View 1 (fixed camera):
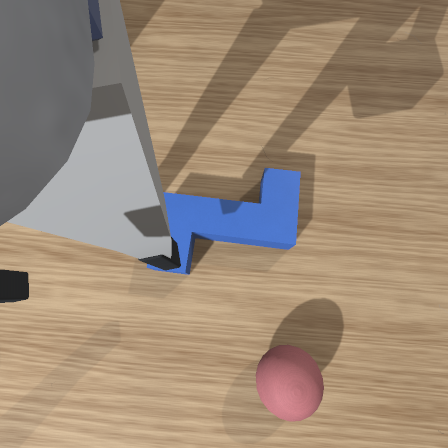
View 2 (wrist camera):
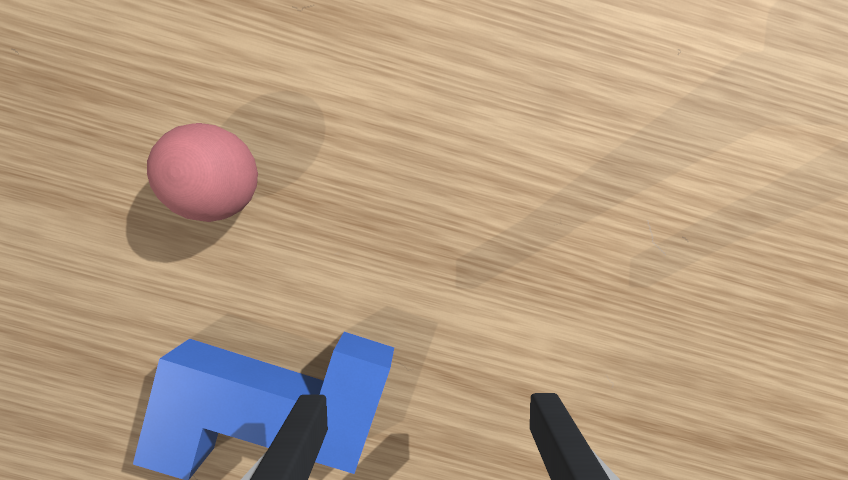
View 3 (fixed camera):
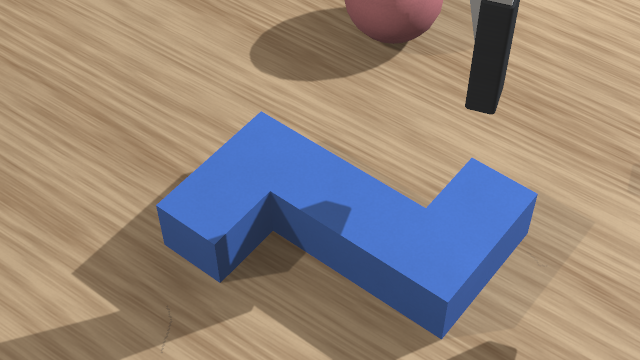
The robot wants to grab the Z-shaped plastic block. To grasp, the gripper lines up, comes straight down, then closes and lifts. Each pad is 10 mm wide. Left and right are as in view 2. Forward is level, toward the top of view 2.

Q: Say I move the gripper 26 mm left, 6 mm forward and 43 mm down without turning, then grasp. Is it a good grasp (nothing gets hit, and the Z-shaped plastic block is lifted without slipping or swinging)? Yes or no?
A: No
